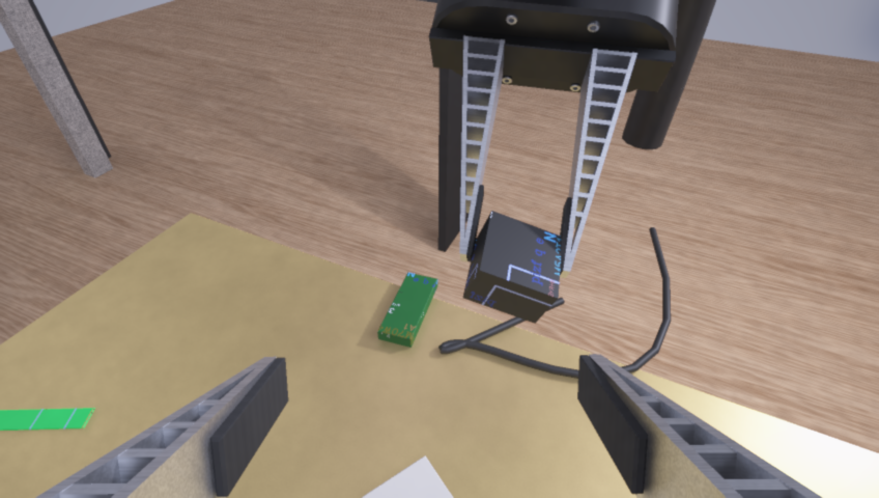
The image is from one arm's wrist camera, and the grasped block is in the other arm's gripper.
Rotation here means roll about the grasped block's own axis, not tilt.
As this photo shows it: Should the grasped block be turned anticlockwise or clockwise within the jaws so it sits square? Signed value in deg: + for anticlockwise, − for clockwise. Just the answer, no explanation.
16

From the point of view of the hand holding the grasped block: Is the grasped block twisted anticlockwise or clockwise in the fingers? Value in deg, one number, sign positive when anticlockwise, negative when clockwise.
16

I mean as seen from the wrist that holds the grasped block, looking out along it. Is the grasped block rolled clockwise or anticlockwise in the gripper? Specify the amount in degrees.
16° anticlockwise

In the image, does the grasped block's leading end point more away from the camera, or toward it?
toward

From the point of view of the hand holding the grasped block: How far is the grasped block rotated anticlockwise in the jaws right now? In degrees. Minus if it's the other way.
16
